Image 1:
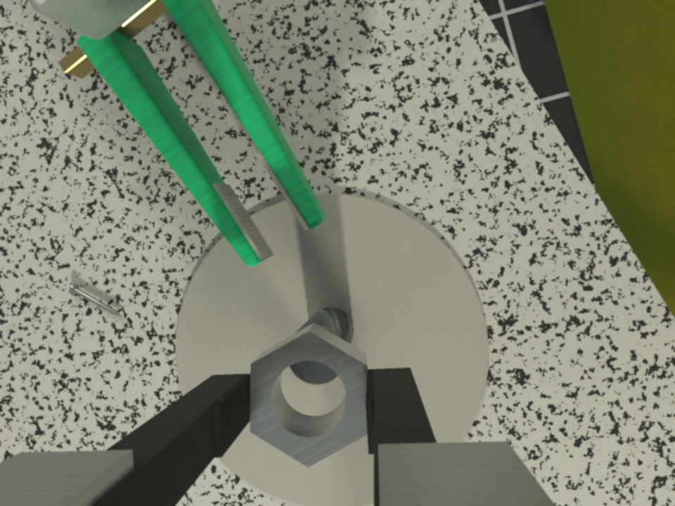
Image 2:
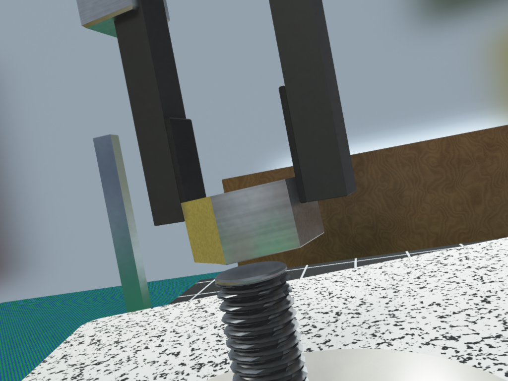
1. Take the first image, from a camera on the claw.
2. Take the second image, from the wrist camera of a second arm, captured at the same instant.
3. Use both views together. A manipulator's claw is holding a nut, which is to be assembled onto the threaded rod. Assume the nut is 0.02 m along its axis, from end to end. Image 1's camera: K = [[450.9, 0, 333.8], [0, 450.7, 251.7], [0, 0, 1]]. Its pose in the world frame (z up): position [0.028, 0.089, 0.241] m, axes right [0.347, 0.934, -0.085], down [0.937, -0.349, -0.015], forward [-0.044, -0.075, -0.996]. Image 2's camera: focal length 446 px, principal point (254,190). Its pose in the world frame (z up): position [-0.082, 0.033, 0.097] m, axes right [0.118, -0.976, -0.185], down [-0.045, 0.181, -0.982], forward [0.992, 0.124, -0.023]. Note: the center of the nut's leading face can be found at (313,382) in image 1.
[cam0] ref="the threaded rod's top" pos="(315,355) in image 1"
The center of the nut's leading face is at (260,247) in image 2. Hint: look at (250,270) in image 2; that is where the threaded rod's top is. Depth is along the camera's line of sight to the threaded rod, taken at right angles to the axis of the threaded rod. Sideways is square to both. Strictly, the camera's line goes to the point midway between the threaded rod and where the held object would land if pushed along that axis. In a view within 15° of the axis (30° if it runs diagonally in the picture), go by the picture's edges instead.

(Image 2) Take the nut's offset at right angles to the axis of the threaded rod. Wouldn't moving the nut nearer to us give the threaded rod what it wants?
Yes

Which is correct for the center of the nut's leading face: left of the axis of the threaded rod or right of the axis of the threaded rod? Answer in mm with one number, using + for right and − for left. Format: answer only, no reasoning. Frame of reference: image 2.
4.4

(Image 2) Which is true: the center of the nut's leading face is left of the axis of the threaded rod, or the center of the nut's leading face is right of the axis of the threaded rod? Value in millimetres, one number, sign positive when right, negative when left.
4.4

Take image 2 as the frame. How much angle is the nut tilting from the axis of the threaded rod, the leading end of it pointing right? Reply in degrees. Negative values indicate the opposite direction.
2

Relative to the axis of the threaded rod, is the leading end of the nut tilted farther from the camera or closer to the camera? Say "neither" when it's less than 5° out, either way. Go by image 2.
neither

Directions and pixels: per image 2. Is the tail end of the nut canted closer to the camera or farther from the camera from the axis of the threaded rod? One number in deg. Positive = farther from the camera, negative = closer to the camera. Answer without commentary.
1
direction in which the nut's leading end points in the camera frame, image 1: [0.04, 0.02, 1.00]
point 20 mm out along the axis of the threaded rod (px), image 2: (238,207)
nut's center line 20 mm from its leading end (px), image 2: (246,189)
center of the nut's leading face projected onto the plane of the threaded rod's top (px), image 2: (262,262)
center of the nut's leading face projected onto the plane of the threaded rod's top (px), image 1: (315,378)

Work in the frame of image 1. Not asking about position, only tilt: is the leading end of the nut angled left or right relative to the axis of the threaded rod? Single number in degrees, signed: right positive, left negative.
-2

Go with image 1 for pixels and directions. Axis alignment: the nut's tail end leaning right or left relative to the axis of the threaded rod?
right
